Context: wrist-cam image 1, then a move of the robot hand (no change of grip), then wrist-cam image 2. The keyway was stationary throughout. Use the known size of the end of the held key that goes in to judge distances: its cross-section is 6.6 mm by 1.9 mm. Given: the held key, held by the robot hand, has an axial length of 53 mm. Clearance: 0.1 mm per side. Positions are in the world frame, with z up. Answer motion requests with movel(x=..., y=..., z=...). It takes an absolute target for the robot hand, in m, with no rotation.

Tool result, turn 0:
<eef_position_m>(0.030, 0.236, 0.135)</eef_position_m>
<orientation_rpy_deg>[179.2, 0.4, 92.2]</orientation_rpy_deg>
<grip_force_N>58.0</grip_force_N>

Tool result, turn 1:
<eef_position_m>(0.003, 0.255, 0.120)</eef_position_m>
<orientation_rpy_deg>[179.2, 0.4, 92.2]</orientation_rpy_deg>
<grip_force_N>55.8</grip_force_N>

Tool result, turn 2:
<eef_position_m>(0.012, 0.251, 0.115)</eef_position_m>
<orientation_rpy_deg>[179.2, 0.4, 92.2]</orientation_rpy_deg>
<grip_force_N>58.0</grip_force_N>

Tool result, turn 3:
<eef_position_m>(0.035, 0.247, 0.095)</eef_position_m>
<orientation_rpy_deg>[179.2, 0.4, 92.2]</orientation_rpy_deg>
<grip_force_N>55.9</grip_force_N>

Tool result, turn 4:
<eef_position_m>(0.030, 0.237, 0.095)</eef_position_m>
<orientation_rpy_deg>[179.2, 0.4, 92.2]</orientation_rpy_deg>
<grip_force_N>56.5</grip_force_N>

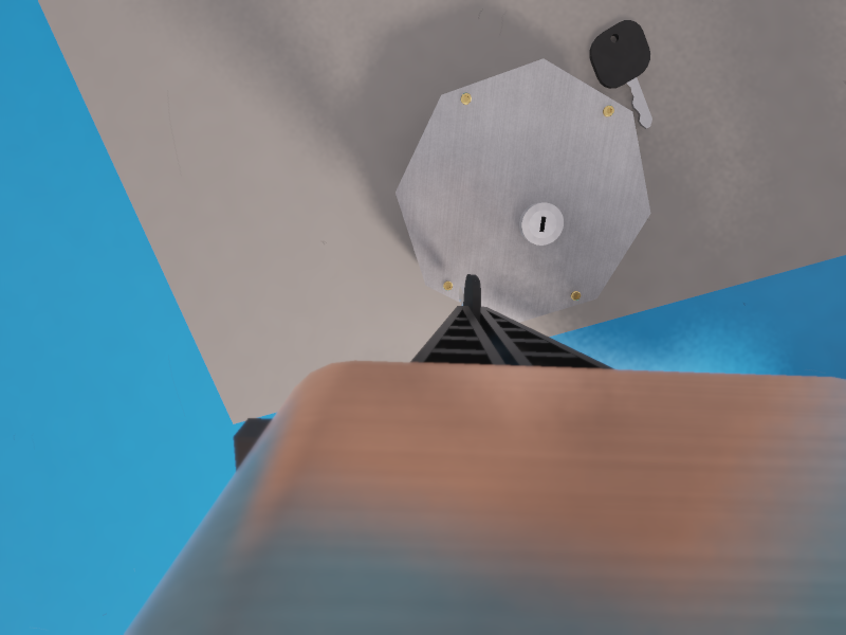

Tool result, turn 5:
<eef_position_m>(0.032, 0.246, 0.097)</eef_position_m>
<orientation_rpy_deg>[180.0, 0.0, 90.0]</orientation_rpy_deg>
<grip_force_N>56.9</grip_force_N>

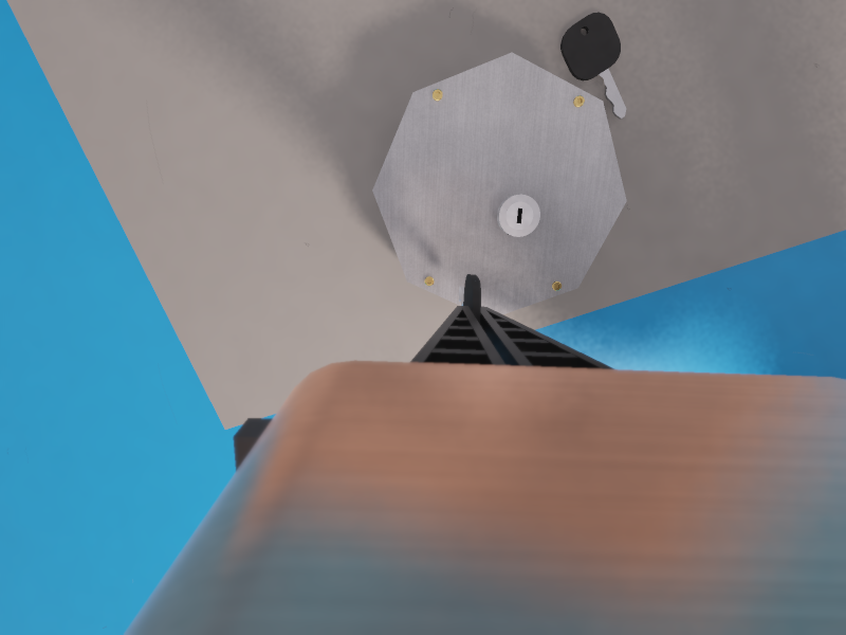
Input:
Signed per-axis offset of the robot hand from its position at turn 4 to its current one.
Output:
(0.002, 0.009, 0.002)
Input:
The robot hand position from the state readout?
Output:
(0.032, 0.246, 0.097)
